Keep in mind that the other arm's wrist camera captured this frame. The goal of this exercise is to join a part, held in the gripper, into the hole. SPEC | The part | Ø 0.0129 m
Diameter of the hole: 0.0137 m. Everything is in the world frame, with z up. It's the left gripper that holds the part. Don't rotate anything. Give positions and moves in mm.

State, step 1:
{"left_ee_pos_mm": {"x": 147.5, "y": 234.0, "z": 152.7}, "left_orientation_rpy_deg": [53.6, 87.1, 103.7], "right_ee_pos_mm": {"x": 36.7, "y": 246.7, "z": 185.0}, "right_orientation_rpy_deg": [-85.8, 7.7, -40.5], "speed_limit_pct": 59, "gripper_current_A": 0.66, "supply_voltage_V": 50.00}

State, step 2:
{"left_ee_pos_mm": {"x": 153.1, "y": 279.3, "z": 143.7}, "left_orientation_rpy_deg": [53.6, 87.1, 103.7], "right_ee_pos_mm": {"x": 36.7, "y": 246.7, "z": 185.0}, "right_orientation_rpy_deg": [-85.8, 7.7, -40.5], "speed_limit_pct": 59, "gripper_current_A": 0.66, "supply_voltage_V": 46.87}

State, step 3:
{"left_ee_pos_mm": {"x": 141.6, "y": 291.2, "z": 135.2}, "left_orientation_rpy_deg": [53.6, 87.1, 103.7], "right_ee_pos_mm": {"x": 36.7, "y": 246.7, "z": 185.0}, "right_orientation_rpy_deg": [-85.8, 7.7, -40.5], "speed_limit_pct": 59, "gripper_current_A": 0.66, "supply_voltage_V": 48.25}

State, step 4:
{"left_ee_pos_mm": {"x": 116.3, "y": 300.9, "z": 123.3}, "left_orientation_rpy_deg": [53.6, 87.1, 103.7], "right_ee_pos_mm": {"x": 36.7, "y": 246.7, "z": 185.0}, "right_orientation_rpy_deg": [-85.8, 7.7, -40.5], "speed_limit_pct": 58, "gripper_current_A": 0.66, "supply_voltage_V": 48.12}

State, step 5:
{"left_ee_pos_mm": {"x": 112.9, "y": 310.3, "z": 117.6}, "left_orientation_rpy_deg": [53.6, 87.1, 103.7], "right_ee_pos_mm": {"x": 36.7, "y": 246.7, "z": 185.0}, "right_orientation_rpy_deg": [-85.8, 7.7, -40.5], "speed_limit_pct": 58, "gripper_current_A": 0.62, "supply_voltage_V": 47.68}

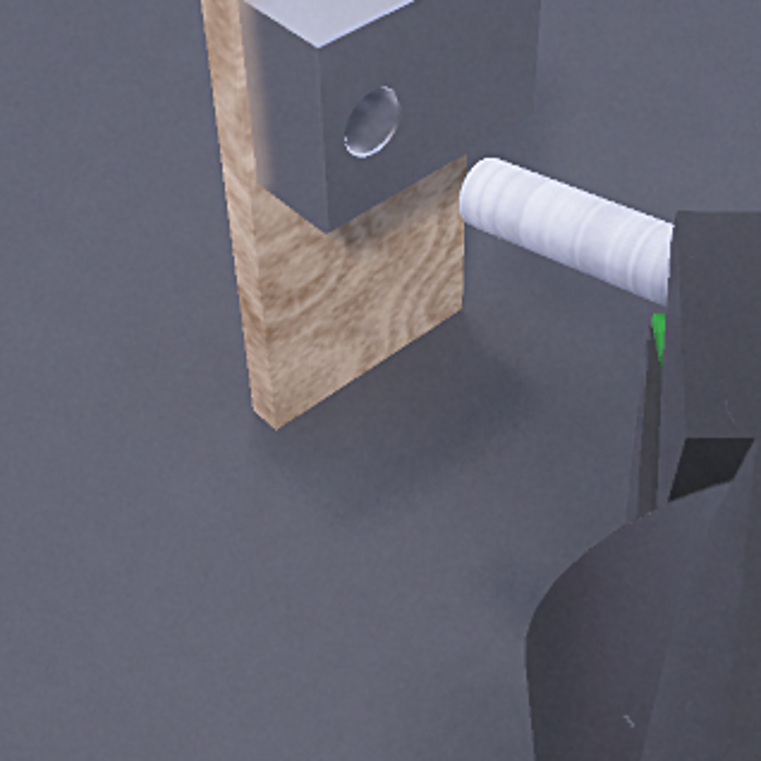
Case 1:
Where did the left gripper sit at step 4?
{"x": 116.3, "y": 300.9, "z": 123.3}

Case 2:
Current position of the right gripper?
{"x": 36.7, "y": 246.7, "z": 185.0}

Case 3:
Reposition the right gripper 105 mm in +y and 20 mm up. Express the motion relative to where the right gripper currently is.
{"x": 0.0, "y": 105.0, "z": 20.0}
